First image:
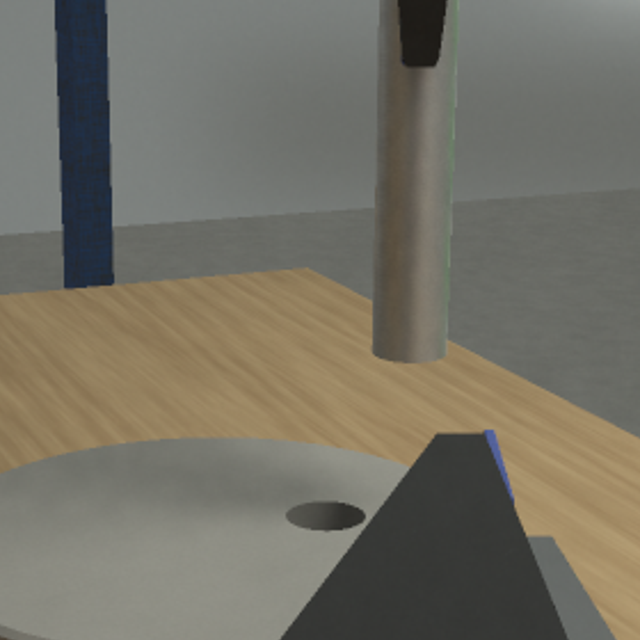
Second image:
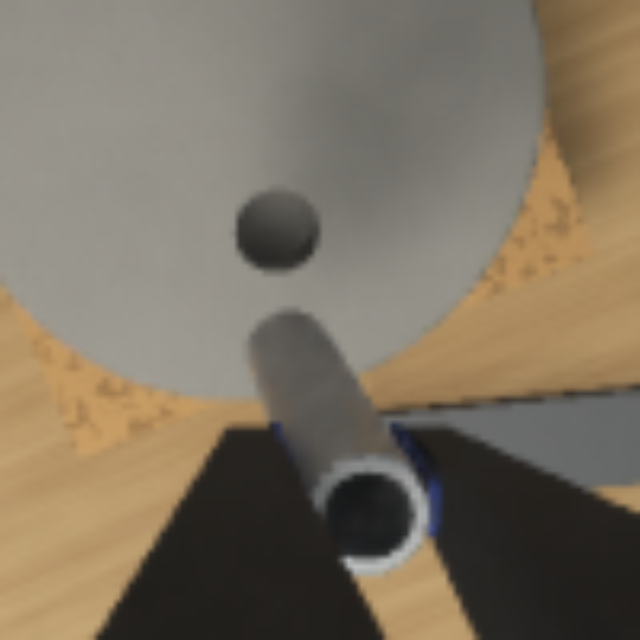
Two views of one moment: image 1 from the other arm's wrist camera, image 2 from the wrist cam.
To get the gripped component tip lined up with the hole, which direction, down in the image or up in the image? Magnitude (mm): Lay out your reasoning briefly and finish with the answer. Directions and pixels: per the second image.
Leading end at [289, 352], hole at [277, 231]
Gap along the axis ≈ 33.2 mm
Pushed straight in, it lands at [270, 313]
Its miss has a component of 82.1 px down in the image
Scale that way ≈ 5.42 px/mm
Offset = 82.1 / 5.42 = 15.1 mm
Answer: Up, 15.1 mm
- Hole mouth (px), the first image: [325, 515]
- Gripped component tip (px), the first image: [409, 352]
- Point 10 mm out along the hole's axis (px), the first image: [326, 467]
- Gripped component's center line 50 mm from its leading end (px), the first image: [416, 81]
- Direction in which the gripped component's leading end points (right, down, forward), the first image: [-0.02, 0.96, 0.29]
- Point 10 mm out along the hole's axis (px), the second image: [283, 239]
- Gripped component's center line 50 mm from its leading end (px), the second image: [329, 437]
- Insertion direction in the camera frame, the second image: [0.00, -0.24, 0.97]
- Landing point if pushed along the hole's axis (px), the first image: [404, 518]

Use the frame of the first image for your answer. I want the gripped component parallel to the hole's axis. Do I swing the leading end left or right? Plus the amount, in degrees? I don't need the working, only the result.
0°

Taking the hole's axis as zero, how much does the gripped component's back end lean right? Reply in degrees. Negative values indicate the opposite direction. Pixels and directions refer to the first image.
0
